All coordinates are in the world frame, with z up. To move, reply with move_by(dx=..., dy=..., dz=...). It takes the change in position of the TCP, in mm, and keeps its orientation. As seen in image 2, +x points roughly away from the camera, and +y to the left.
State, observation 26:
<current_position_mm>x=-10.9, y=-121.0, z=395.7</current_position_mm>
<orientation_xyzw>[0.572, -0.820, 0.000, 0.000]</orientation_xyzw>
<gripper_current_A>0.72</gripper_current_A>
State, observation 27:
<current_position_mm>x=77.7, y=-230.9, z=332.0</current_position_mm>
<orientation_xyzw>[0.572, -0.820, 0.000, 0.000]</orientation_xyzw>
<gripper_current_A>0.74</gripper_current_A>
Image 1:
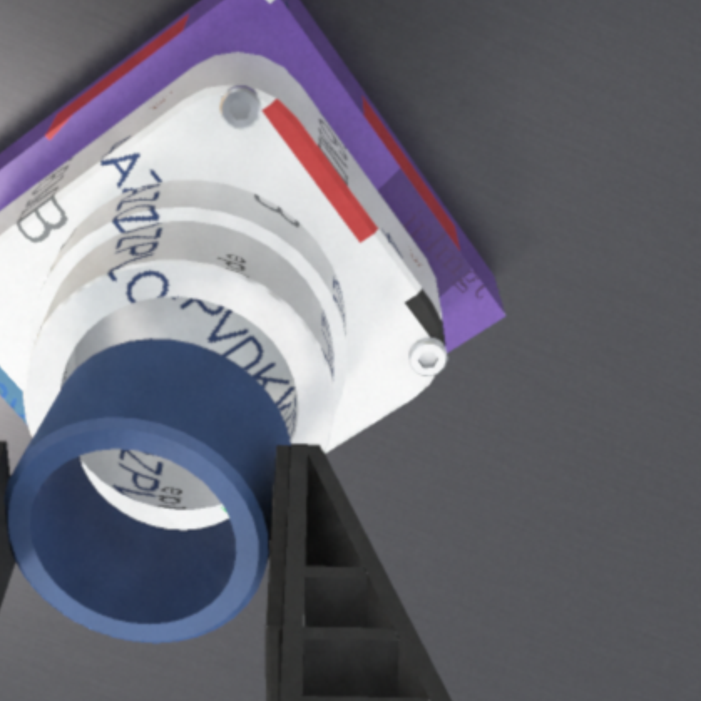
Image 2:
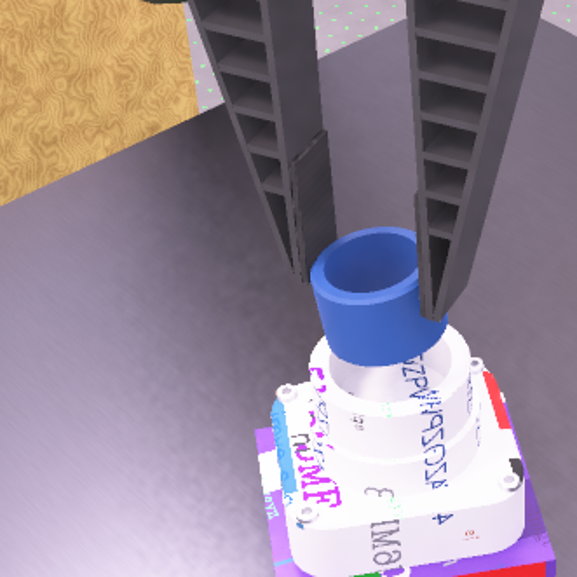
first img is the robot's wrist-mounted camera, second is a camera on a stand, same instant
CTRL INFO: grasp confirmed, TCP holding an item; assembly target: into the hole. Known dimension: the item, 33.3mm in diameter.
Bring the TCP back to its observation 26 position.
move_by(dx=-88.6, dy=109.9, dz=63.7)

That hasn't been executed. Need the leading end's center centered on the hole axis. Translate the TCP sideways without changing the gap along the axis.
move_by(dx=0.0, dy=-0.2, dz=0.0)

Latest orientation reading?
[0.572, -0.820, 0.000, 0.000]
